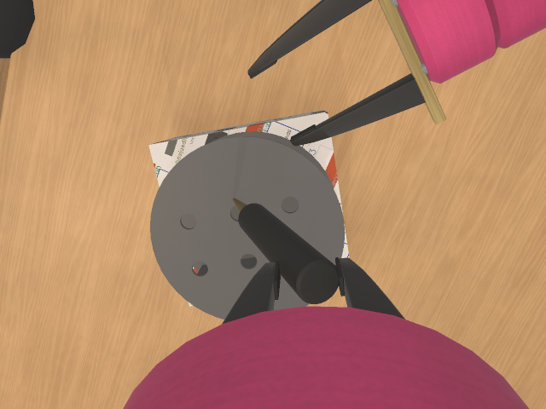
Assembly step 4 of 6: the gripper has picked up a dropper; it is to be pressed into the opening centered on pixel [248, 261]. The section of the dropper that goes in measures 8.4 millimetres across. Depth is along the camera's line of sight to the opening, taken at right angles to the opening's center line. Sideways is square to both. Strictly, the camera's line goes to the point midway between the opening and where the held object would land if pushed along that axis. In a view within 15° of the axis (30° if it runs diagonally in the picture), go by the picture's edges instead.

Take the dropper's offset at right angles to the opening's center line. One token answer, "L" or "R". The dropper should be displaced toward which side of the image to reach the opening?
R
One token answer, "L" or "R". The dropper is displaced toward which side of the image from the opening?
L
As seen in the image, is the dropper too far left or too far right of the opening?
Too far left
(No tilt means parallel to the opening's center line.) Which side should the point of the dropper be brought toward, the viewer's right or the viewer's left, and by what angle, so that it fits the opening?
The viewer's right, 20.0°
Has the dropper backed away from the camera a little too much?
No
